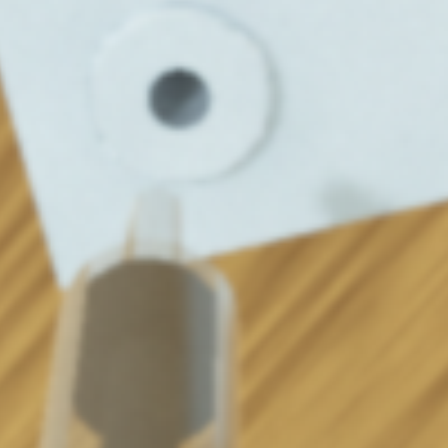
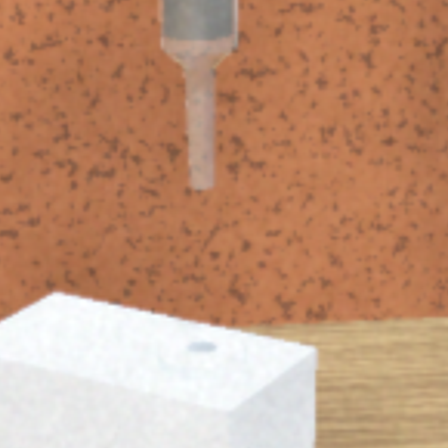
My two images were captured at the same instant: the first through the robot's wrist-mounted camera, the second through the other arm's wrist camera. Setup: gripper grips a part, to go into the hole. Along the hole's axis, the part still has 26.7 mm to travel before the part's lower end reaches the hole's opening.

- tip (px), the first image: (156, 211)
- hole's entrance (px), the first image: (179, 99)
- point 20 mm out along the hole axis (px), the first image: (176, 187)
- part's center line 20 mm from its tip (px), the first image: (149, 319)
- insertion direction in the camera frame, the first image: [0.01, -0.23, 0.97]
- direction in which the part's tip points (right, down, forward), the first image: [0.01, -0.21, 0.98]
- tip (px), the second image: (202, 185)
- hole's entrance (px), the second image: (202, 347)
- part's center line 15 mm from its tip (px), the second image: (200, 85)
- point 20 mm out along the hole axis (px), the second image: (200, 225)
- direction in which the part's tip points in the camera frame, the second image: [0.03, 0.85, 0.53]
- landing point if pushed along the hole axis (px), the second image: (205, 350)
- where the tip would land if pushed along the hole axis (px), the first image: (162, 90)
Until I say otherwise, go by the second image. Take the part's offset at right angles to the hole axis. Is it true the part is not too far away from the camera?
Yes
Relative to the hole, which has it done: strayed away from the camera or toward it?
toward
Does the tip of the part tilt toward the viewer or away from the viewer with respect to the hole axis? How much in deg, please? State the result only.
1 deg away
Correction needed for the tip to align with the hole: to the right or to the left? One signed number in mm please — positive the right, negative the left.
-0.4
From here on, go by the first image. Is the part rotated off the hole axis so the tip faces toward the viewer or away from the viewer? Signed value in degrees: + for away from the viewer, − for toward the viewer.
+1
